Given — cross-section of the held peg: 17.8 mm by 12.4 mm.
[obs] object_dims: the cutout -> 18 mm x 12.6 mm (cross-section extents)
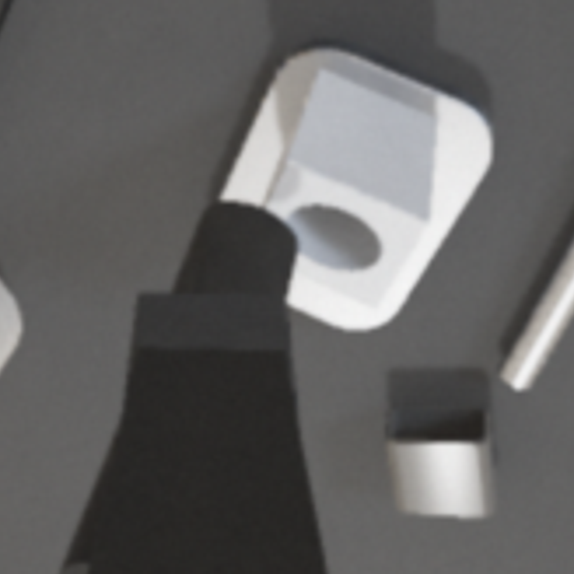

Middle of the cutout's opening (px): [333, 238]
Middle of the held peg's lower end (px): [249, 234]
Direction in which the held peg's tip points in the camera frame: [0.26, -0.50, 0.83]
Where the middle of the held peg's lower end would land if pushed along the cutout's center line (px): [258, 209]

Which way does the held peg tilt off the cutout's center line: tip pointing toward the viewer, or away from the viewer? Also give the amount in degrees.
0°

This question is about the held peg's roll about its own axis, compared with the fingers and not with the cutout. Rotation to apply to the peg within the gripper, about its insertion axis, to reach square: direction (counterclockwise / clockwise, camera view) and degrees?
counterclockwise, 21°

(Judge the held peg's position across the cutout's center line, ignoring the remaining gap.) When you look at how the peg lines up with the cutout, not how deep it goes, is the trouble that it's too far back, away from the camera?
No

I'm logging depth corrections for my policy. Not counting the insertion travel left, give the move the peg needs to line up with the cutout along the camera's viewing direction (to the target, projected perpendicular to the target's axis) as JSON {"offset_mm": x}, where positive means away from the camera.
{"offset_mm": 1.2}
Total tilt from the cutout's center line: 2°
